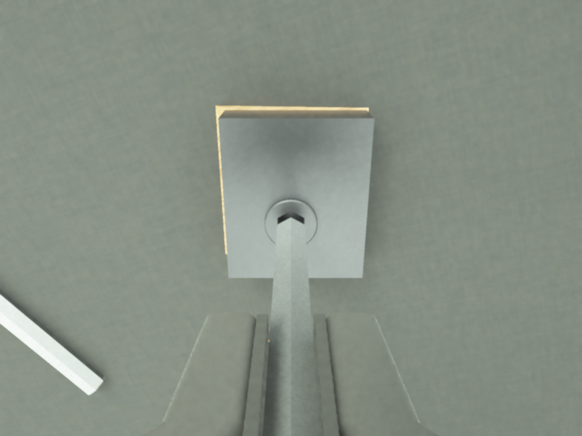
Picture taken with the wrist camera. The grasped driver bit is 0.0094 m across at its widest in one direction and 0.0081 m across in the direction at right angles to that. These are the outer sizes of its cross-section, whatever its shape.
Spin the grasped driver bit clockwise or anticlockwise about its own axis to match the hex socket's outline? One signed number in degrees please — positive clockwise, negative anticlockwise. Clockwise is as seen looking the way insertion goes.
0
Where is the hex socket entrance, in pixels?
(291, 225)
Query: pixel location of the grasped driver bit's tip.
(291, 231)
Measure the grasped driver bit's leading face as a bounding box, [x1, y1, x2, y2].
[279, 219, 302, 242]
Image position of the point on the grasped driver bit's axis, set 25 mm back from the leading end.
(291, 274)
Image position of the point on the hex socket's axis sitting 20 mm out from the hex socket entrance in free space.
(291, 255)
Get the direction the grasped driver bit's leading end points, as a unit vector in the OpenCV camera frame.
[0.00, -0.40, 0.92]
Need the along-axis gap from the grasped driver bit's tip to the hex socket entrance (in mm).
6.2
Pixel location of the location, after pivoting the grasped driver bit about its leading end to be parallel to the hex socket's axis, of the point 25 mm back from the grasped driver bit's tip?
(291, 274)
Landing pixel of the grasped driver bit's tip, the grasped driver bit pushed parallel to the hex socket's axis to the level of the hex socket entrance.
(291, 222)
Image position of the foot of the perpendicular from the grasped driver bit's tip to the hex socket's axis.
(291, 233)
